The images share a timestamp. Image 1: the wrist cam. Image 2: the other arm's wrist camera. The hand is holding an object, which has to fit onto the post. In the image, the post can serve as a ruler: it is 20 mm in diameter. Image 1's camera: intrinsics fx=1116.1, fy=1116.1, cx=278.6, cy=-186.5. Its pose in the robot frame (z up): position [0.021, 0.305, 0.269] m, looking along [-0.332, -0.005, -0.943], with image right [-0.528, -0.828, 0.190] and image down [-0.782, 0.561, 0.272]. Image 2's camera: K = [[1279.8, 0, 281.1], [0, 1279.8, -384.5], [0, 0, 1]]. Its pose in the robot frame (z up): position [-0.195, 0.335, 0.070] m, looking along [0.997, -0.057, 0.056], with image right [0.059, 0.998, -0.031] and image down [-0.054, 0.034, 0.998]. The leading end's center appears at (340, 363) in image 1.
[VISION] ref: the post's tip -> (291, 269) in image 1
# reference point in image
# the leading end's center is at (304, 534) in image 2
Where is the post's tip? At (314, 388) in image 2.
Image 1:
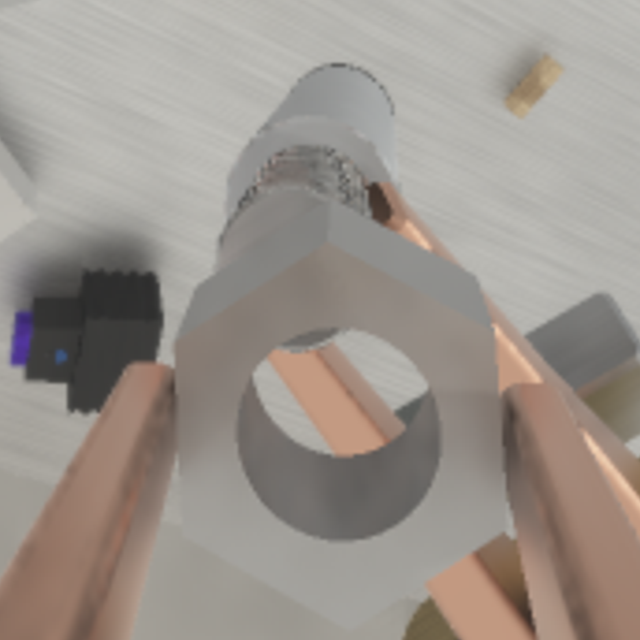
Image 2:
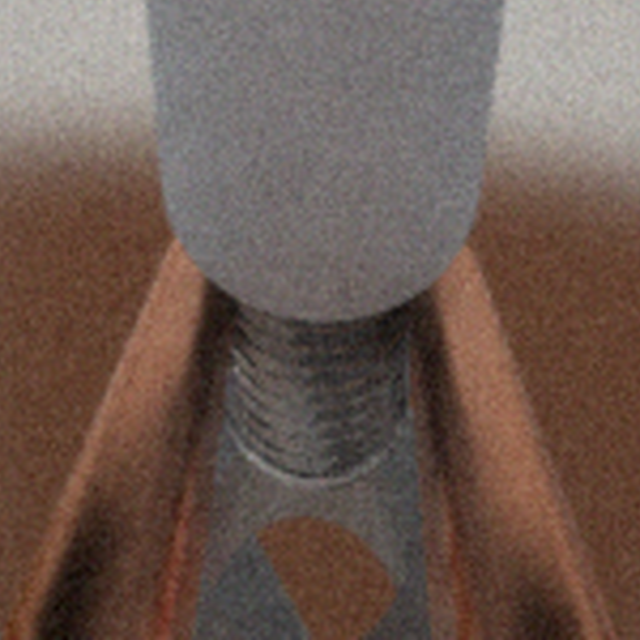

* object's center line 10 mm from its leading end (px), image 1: (339, 402)
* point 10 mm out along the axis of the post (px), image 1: (284, 292)
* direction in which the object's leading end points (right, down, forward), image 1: [0.07, 0.08, 0.99]
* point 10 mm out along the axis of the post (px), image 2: (313, 437)
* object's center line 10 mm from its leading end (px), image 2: (304, 587)
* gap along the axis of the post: 7.2 mm
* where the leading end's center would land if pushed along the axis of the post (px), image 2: (304, 500)
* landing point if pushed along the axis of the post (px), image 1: (342, 342)
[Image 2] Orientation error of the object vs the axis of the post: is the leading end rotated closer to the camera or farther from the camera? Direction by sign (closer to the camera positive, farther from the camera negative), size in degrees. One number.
-4
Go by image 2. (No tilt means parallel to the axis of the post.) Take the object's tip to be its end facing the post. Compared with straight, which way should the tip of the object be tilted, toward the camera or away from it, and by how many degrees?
Toward the camera, 4°
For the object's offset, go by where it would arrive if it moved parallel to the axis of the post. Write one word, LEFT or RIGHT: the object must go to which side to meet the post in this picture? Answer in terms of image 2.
RIGHT
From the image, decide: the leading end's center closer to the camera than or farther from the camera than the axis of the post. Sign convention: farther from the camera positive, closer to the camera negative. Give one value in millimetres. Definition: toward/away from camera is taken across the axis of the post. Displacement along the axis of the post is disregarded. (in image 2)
-10.2
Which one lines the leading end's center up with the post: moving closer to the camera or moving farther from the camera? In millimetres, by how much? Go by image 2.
10.2 mm farther
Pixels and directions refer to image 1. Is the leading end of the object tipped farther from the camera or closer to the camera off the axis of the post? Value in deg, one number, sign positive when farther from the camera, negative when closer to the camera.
-4
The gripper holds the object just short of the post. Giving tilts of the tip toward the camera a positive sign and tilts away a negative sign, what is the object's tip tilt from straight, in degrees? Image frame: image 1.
+4°
